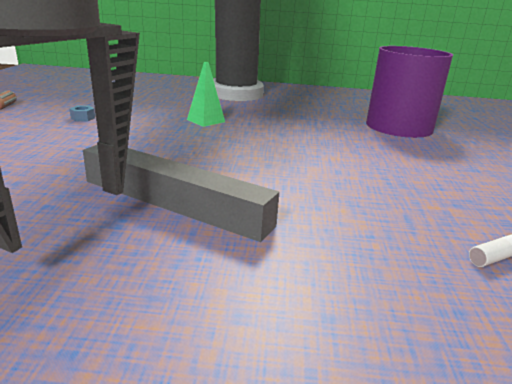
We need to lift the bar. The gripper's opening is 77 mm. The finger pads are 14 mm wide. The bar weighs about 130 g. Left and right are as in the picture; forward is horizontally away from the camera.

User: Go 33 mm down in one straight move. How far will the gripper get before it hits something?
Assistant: About 25 mm
